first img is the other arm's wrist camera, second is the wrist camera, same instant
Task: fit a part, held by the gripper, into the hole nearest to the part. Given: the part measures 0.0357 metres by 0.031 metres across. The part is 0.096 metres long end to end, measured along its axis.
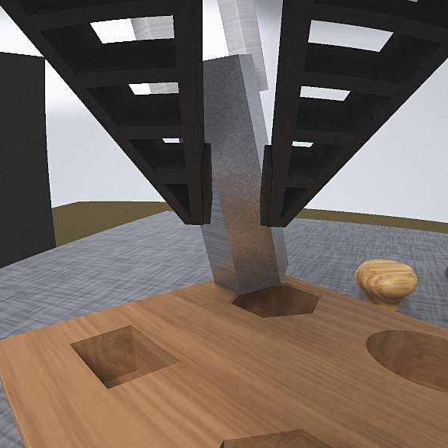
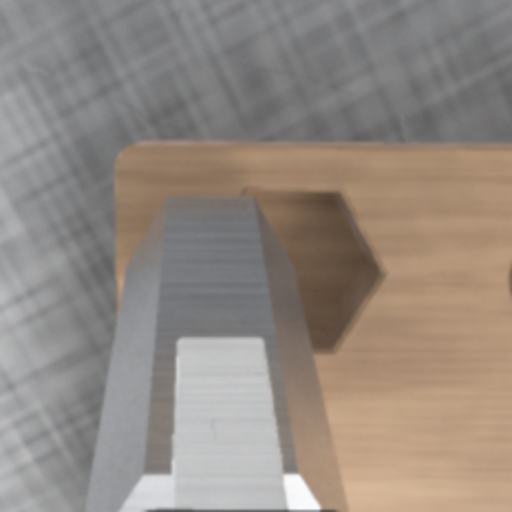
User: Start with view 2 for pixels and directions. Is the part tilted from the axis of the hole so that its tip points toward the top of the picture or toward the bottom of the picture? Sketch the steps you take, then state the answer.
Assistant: Tip at [209, 265]
30 mm back along its center line: [211, 330]
If it were straight, that would be at [211, 291]
The difference has a component of 40.4 px toward the bottom of the picture
At about 5.35 px/mm, that's 40.4 / 5.35 = 7.6 mm
Its back end leans asin(7.6 / 30) = 15° that way, so its tip points toward the top of the picture
Answer: up
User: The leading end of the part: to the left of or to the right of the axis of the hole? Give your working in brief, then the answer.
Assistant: Tip at [209, 265], hole at [291, 272]
Gap along the axis ≈ 6.2 mm
Pushed straight in, it lands at [209, 261]
Its miss has a component of 82.0 px left
Scale that way ≈ 4.52 px/mm
Offset = 82.0 / 4.52 = 18.1 mm
Answer: left
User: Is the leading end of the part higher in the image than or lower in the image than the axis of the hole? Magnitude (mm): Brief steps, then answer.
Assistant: Tip at [209, 265], hole at [291, 272]
Gap along the axis ≈ 6.2 mm
Pushed straight in, it lands at [209, 261]
Its miss has a component of 10.8 px toward the top of the picture
Scale that way ≈ 4.51 px/mm
Offset = 10.8 / 4.51 = 2.4 mm
Answer: higher, 2.4 mm
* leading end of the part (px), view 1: [252, 274]
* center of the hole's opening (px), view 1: [276, 298]
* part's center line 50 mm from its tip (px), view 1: [230, 169]
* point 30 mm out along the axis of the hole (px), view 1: [278, 230]
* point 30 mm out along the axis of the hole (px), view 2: [306, 298]
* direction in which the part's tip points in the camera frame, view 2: [0.00, -0.49, 0.87]
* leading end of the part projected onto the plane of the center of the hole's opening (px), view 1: [252, 286]
